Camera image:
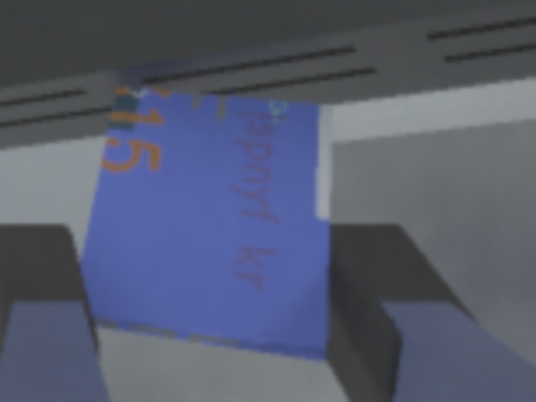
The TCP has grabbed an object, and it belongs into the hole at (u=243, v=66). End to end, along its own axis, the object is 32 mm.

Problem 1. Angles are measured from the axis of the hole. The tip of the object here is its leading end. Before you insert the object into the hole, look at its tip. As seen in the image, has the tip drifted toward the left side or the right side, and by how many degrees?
The right side, 8 degrees
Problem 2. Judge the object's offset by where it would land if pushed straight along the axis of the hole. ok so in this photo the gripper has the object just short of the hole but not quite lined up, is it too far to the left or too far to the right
too far to the left
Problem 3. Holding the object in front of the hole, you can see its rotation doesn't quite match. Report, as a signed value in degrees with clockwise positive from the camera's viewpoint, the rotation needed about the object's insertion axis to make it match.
-21 degrees
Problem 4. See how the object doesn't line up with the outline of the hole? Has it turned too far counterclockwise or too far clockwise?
clockwise
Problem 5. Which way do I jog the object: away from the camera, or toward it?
toward
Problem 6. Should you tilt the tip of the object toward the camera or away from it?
toward
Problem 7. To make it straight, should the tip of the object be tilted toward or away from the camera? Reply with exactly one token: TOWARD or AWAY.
TOWARD
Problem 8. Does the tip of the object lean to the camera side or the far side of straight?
It leans to the far side, by 31°.
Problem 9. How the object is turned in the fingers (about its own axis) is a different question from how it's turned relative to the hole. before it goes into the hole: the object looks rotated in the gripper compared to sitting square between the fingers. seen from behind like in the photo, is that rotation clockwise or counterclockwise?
counterclockwise
